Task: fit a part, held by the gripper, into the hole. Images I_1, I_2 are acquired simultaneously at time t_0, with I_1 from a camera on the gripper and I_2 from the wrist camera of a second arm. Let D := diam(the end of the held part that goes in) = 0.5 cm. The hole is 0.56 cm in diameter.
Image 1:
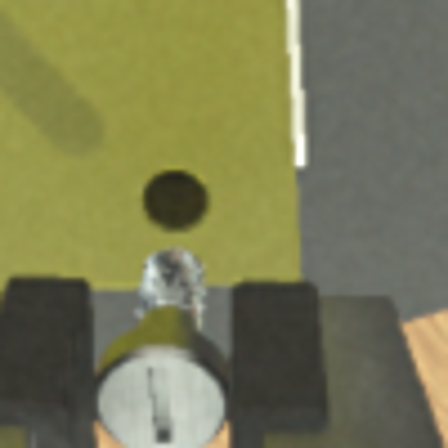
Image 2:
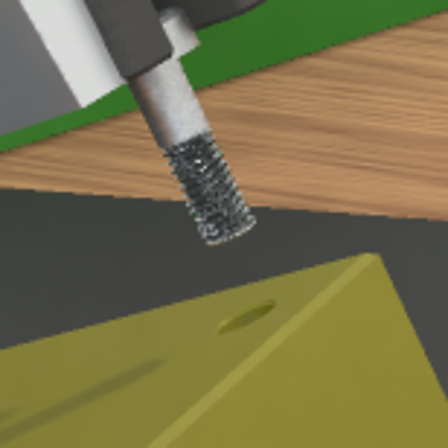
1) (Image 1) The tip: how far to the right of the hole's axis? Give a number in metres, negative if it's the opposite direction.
0.0005
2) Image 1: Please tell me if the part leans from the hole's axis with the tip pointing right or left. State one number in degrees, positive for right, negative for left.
0
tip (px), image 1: (173, 272)
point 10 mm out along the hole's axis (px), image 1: (169, 254)
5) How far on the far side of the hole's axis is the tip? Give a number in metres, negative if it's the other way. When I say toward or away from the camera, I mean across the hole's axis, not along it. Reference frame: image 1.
0.0028
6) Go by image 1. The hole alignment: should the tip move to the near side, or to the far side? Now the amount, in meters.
near side, 0.0028 m
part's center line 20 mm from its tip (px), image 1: (161, 404)
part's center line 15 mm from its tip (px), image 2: (157, 82)
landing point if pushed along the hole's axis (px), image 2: (268, 310)
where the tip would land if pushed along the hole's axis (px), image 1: (177, 230)
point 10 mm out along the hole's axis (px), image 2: (197, 219)
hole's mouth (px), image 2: (245, 316)
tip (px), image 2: (231, 234)
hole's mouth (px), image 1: (175, 201)
